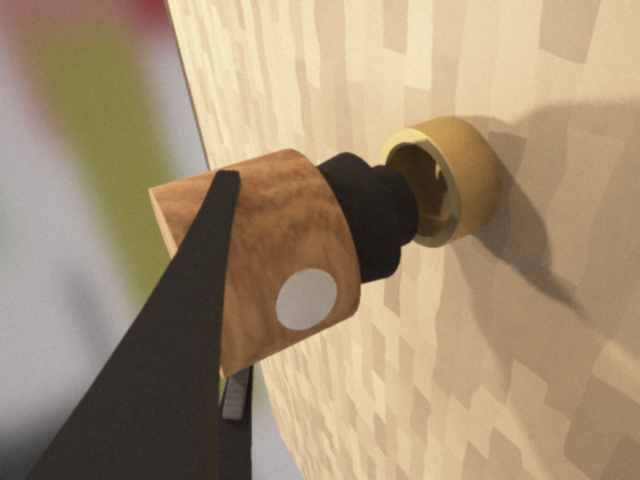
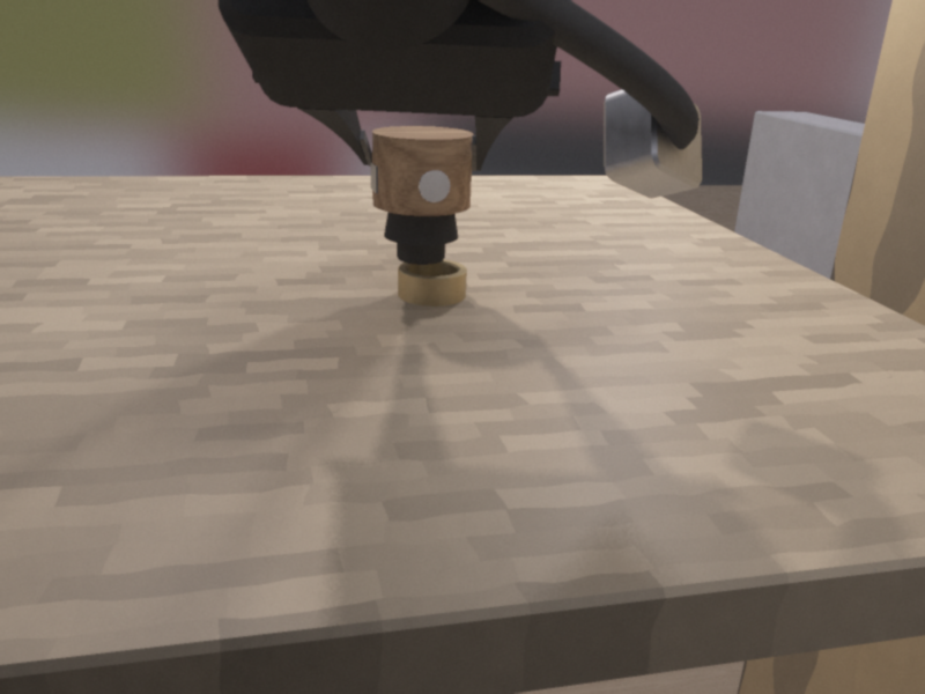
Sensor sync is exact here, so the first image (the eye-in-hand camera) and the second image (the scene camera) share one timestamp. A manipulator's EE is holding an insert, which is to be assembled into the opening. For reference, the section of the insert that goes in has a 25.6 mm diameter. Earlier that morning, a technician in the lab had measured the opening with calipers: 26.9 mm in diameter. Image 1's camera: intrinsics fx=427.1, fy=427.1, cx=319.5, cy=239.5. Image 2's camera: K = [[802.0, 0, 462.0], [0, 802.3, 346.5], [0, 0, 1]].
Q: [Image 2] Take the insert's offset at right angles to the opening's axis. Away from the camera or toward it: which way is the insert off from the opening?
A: away
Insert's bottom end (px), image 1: [392, 204]
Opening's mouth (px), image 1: [414, 190]
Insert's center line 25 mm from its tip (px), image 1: [321, 232]
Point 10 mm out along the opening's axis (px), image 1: [386, 201]
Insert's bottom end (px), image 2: [420, 258]
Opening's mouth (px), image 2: [432, 267]
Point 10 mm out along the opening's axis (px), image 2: [433, 249]
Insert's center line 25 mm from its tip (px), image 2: [421, 210]
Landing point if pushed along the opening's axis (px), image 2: [420, 265]
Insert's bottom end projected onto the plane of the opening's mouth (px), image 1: [402, 200]

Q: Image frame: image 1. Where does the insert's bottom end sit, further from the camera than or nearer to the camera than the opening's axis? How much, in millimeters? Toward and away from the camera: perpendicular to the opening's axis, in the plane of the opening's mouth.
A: 7 mm further

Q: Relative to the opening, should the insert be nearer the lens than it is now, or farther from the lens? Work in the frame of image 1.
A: Nearer

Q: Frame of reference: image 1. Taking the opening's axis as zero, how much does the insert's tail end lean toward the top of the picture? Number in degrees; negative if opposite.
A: 0

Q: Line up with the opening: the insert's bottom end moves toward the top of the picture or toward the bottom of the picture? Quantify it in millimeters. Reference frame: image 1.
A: 1 mm up

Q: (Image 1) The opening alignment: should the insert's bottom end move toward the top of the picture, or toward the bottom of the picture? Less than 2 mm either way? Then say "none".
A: none
